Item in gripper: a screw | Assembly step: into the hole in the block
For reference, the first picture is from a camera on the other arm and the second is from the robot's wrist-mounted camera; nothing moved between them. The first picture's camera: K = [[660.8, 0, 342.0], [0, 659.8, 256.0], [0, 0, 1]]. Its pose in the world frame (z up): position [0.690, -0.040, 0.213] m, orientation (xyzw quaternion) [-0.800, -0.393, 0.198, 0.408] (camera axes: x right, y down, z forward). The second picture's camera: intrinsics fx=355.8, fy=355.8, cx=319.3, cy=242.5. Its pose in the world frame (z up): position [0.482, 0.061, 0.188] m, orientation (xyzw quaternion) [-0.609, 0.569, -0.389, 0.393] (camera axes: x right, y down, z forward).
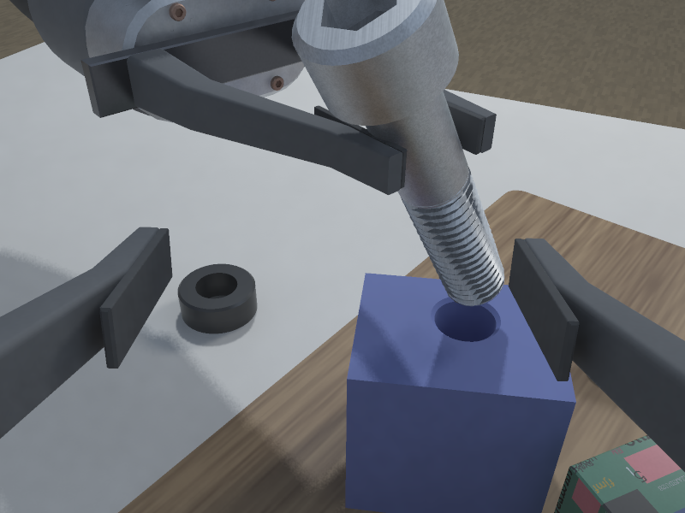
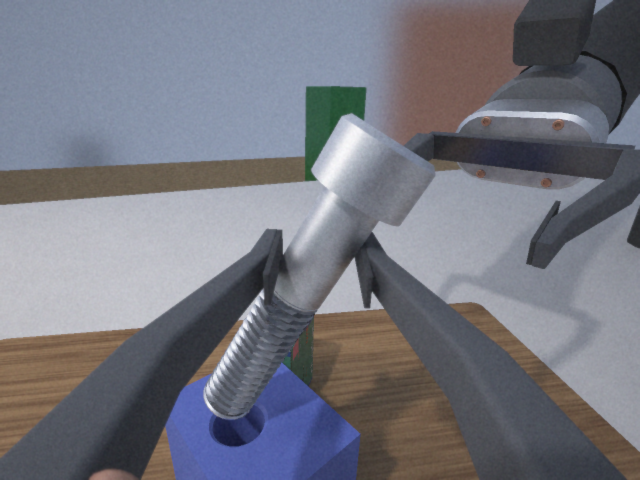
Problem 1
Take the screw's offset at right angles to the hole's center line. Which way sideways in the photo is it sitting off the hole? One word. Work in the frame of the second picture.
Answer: left
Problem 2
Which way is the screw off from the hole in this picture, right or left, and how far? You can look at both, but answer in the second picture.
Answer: Left, 3.6 mm
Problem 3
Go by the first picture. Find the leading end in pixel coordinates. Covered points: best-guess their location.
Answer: (475, 281)
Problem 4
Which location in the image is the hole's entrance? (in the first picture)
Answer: (465, 317)
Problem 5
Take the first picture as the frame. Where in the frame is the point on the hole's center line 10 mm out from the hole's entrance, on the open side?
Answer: (469, 294)
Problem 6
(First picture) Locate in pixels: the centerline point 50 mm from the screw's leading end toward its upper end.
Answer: (436, 188)
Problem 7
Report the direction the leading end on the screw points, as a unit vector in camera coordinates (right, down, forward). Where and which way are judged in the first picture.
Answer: [0.36, 0.52, 0.77]
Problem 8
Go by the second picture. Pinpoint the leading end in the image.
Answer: (227, 397)
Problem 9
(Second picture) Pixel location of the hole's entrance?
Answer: (238, 420)
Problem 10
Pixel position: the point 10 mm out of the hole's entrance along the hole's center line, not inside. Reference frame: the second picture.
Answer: (237, 402)
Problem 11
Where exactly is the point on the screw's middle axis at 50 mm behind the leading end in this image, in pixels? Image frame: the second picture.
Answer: (289, 301)
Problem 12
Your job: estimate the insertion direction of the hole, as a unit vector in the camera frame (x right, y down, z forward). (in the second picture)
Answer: [-0.03, 0.92, 0.39]
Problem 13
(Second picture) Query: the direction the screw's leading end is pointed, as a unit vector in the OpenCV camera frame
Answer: [-0.50, 0.80, 0.33]
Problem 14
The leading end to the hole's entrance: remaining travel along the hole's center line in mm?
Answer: 13.2 mm
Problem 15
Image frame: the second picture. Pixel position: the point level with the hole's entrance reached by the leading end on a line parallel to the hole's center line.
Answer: (229, 422)
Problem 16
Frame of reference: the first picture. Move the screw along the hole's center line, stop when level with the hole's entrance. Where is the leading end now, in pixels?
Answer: (470, 311)
